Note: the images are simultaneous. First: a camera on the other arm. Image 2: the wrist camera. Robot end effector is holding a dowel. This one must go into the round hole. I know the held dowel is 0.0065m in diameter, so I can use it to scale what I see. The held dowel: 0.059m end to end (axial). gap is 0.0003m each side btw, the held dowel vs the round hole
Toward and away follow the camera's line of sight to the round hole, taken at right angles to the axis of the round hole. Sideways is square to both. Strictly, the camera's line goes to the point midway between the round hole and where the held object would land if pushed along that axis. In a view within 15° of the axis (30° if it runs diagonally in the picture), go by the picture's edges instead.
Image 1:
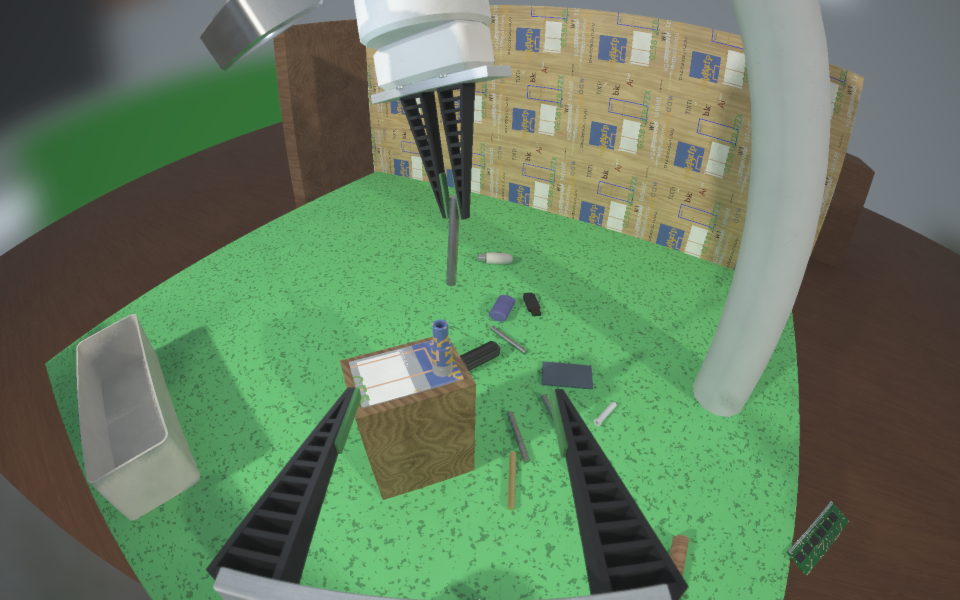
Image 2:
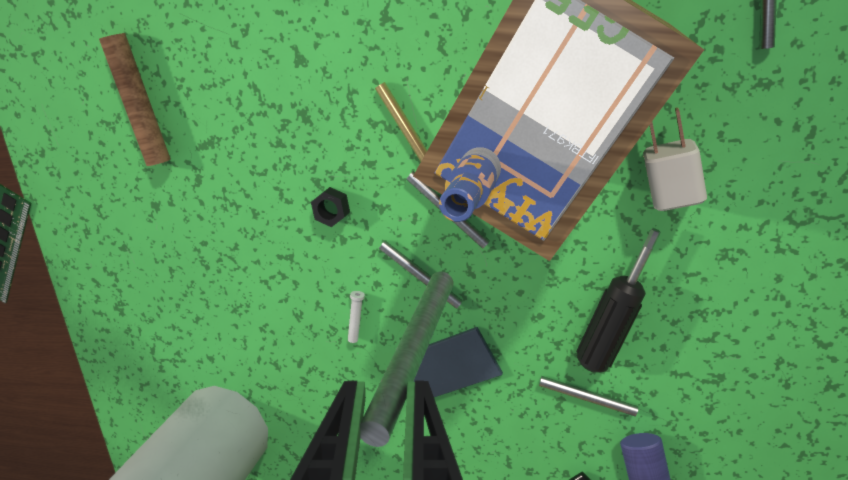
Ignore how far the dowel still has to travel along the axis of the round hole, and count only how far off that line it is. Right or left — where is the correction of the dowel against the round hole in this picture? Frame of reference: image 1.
Left
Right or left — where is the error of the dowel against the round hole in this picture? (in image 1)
Right
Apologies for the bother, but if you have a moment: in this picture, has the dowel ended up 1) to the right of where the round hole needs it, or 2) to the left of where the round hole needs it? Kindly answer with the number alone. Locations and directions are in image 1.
1
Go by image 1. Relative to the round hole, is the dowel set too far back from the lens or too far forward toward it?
Too far back from the lens, 11.0 mm.
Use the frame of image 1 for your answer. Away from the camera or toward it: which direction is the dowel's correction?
Toward the camera.
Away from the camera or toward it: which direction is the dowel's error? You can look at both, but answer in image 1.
Away from the camera.
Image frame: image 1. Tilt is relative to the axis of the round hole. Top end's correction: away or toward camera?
toward
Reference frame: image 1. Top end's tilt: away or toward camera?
away
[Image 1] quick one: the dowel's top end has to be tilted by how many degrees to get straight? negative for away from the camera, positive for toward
+4°
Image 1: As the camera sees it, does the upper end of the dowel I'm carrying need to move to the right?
No
